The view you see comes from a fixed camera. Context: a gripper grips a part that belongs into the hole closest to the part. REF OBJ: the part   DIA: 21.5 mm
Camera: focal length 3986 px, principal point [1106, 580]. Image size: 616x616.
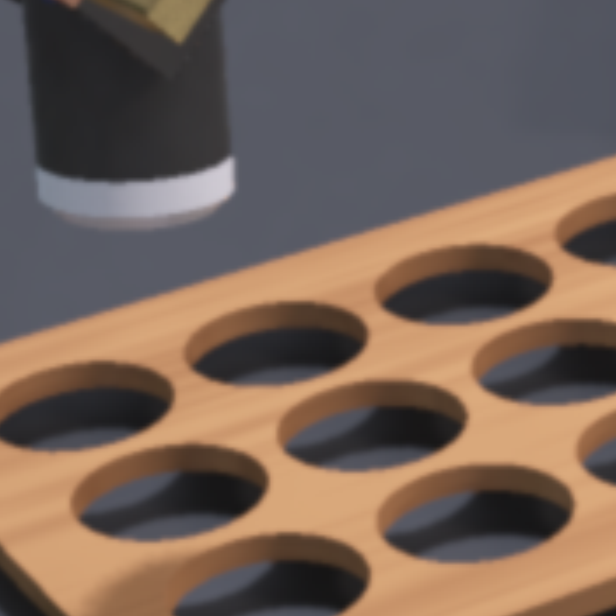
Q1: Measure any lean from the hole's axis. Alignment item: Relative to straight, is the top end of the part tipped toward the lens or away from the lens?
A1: The top end is tipped 9° away from the lens.

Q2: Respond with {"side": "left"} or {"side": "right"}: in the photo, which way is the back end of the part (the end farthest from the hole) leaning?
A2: {"side": "right"}

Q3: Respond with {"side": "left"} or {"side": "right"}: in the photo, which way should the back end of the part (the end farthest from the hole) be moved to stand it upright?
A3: {"side": "left"}

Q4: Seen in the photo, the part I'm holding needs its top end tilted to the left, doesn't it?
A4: Yes

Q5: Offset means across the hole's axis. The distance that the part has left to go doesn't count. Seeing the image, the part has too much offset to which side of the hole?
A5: The right

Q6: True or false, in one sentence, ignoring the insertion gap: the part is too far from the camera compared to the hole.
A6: False, it is not too far from the camera.

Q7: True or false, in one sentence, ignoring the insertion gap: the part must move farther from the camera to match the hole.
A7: True, it must move farther from the camera.

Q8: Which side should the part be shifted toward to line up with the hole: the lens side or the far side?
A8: the far side
